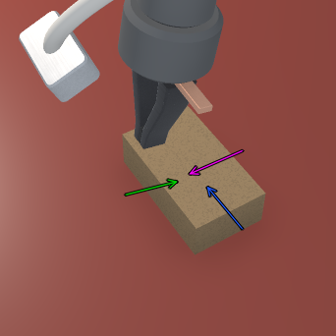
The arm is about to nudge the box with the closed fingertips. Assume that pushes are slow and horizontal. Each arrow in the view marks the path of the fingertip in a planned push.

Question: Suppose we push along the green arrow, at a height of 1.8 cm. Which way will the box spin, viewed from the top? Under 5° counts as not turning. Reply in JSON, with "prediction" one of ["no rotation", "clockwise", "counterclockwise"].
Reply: {"prediction": "no rotation"}
